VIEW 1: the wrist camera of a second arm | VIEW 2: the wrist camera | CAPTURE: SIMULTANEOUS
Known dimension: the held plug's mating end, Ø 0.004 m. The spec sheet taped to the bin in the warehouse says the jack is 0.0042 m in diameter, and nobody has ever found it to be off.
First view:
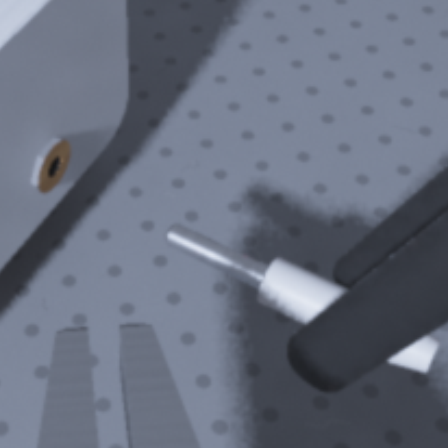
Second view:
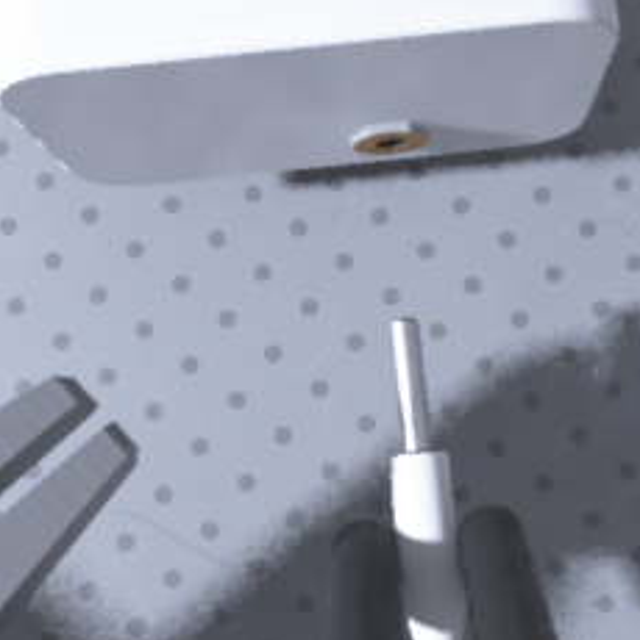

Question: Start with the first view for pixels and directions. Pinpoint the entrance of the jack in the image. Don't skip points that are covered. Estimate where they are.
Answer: (54, 166)

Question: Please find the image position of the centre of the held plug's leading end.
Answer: (169, 232)

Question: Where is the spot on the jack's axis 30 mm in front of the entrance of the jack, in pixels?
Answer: (208, 238)

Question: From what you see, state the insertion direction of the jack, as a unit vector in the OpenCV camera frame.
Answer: [-0.83, -0.37, 0.42]

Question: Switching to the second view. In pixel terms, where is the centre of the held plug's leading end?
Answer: (403, 319)

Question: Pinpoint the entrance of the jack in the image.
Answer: (390, 143)

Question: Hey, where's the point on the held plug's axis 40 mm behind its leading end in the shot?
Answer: (437, 626)

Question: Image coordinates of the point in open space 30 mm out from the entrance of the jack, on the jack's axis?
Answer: (415, 366)

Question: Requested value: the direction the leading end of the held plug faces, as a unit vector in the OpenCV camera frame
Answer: [-0.11, -0.99, 0.12]

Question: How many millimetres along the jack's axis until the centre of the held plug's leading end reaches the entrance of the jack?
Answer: 23.4 mm

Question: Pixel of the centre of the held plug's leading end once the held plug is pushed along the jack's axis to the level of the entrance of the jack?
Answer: (384, 148)

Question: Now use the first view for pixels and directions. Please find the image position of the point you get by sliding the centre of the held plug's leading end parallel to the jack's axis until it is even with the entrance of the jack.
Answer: (52, 177)

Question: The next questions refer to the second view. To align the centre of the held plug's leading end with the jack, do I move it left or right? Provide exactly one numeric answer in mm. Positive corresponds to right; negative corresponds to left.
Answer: +0.9

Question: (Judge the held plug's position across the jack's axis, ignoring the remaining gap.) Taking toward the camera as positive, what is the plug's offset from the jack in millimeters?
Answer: -2.1 mm

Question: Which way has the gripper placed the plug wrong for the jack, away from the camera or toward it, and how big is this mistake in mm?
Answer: Away from the camera, 2.1 mm.

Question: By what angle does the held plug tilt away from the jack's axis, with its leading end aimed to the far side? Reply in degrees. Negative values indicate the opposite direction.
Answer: 0
